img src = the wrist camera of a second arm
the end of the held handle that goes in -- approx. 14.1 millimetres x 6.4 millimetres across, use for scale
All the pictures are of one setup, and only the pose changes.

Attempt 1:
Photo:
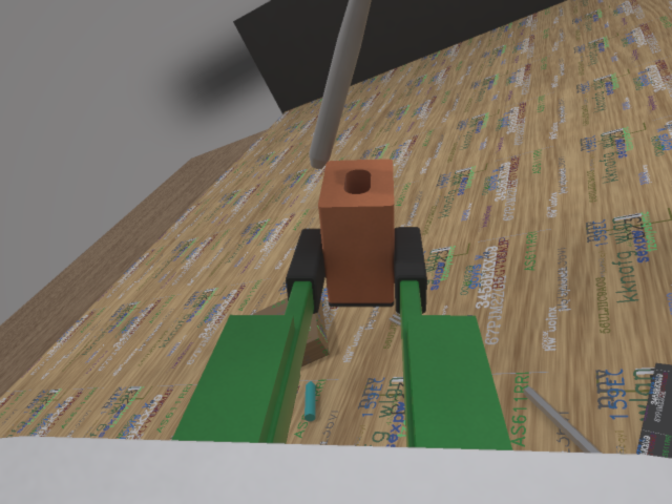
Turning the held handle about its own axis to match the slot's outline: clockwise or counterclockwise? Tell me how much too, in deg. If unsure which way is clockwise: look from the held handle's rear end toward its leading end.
0°

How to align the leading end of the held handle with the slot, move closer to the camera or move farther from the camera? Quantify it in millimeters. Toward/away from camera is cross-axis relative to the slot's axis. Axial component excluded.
7 mm closer

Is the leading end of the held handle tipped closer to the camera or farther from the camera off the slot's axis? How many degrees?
3° closer
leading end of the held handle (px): (317, 163)
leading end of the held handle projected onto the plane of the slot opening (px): (318, 174)

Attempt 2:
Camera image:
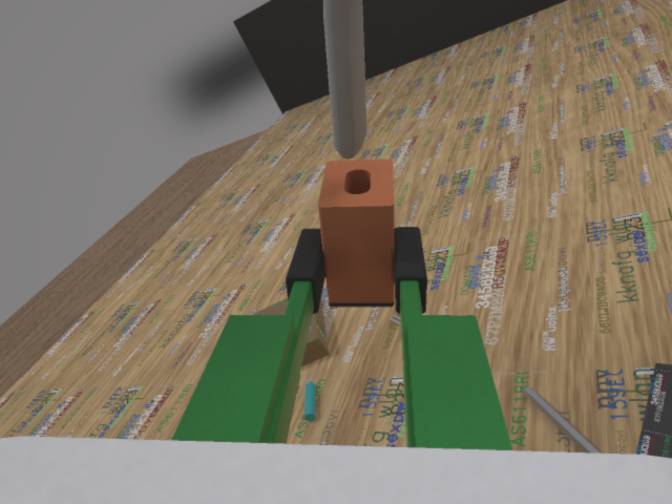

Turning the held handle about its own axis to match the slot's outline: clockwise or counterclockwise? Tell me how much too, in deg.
19° counterclockwise

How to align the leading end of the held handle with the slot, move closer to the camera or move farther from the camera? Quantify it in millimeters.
3 mm farther

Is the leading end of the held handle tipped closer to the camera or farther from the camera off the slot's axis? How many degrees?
0°
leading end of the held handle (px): (351, 152)
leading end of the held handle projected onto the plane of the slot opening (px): (353, 185)

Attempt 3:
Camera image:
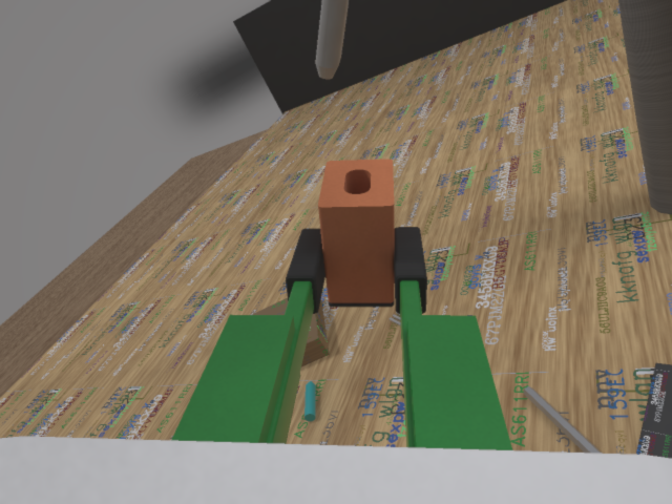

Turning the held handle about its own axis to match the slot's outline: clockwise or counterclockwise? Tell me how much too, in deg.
1° counterclockwise

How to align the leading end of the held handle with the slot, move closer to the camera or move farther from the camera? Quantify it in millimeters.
12 mm closer

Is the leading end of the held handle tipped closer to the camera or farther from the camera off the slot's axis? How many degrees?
3° farther
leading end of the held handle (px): (326, 73)
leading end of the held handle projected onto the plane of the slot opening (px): (334, 164)

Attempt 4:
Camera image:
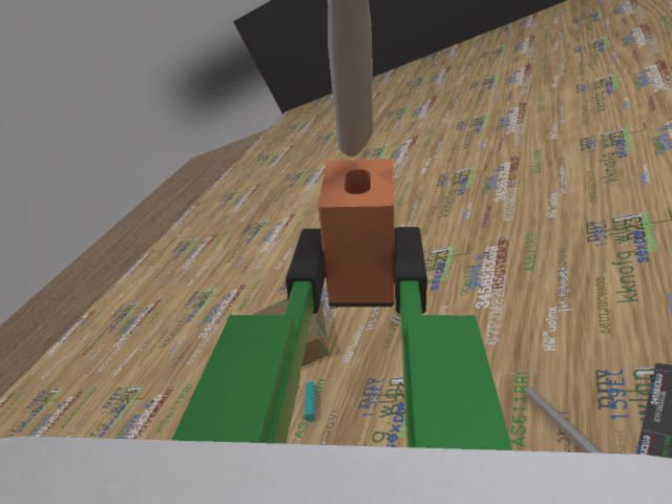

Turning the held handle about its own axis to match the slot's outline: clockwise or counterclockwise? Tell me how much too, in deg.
33° counterclockwise

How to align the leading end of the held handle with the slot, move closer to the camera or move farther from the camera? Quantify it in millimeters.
10 mm closer

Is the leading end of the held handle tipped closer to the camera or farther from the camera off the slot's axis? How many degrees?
16° farther
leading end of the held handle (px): (356, 148)
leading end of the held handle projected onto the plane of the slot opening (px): (357, 166)
